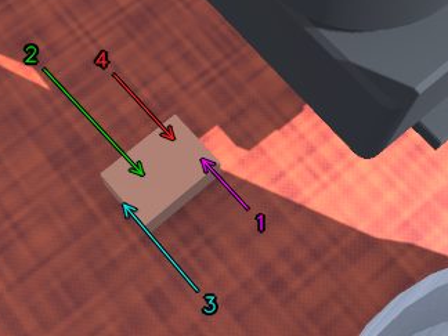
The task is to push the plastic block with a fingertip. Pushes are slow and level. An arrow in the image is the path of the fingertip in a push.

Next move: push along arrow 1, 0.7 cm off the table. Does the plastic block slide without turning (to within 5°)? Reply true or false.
false
